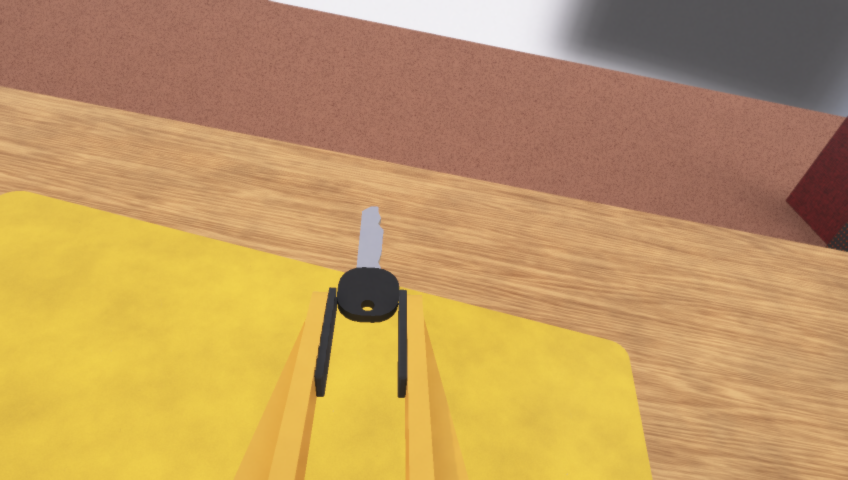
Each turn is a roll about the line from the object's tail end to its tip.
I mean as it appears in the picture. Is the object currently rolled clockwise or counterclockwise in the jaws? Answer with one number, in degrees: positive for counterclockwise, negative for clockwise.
-1.8

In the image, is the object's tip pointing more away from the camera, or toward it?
Away

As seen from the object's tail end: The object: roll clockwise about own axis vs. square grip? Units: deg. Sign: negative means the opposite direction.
1.8
